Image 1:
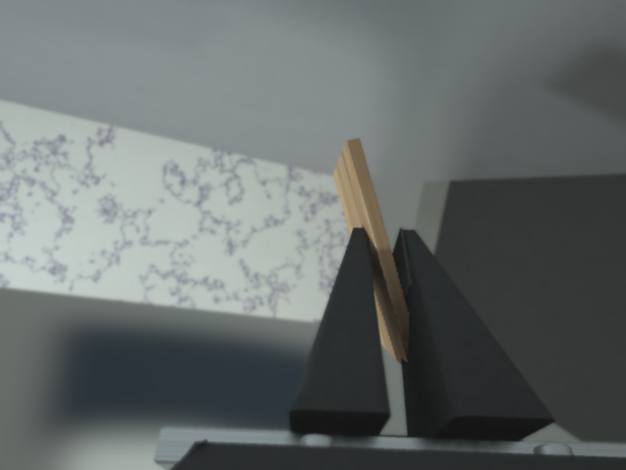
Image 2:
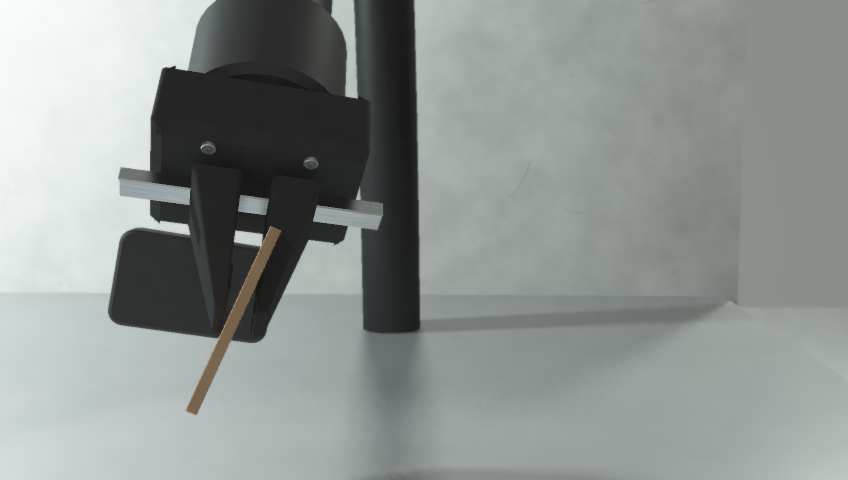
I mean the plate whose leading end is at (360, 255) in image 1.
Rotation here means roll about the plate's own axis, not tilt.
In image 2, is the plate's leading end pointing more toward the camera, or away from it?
toward
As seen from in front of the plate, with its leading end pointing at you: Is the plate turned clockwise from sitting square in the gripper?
yes
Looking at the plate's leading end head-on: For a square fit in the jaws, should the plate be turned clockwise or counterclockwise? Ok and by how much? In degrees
counterclockwise, 17 degrees
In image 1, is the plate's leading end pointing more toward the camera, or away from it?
away
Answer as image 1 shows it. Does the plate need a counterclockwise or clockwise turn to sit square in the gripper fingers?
clockwise
